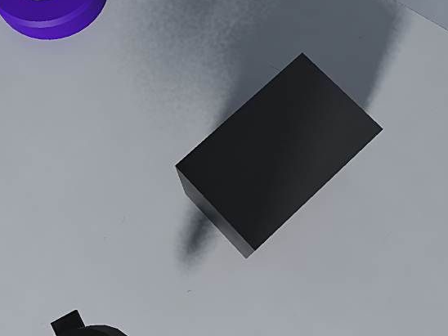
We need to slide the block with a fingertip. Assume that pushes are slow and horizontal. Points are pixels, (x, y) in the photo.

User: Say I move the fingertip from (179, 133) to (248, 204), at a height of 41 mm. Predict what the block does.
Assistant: It slides, and turns counterclockwise by about 40° (seen from above).
